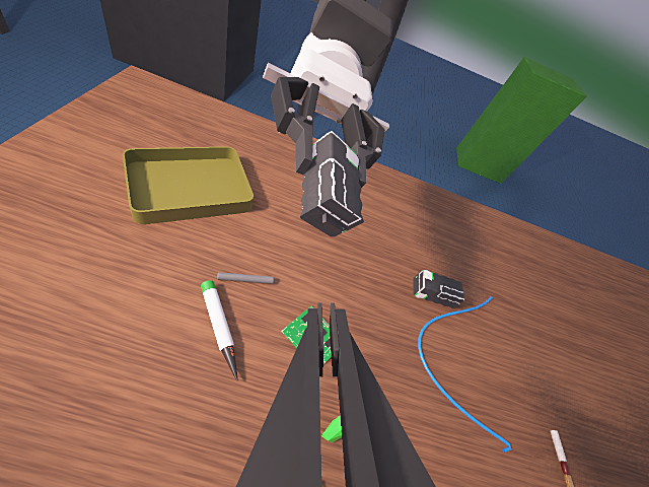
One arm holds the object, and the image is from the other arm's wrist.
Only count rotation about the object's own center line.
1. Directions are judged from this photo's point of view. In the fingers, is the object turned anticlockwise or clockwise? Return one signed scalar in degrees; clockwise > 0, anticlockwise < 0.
19

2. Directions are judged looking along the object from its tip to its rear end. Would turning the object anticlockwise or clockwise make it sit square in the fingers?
anticlockwise
